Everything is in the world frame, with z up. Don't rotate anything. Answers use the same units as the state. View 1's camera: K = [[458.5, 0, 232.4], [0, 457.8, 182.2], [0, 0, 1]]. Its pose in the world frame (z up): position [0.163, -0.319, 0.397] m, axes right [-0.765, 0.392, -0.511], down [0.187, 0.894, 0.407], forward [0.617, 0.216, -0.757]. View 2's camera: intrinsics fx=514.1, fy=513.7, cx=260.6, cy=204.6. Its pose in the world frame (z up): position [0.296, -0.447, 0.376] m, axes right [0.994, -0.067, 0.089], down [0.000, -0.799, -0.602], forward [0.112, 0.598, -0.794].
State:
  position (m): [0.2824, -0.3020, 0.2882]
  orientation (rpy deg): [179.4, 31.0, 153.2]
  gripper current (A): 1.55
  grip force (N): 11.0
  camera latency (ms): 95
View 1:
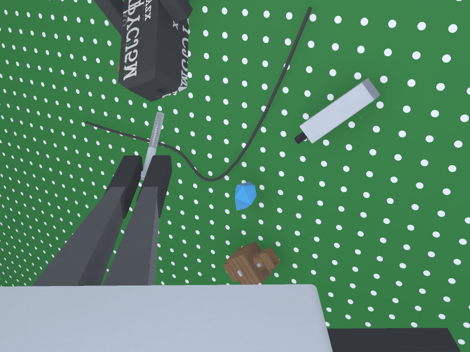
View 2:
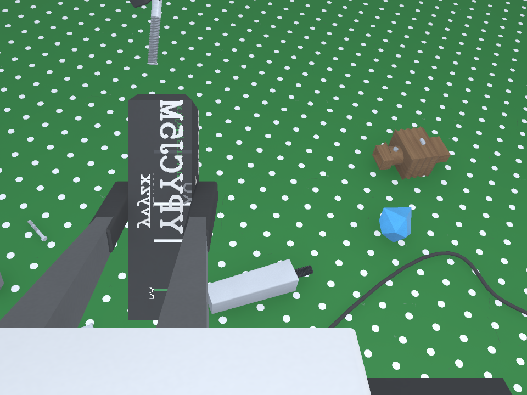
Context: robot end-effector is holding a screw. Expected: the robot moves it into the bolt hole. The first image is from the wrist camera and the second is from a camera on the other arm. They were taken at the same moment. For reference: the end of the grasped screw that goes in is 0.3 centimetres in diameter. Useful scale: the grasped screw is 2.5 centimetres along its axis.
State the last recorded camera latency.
95 ms
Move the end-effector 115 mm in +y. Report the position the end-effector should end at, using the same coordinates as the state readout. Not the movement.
[0.2824, -0.1870, 0.2882]
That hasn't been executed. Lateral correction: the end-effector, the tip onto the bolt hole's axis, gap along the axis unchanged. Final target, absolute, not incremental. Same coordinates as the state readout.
[0.2842, -0.3007, 0.2865]
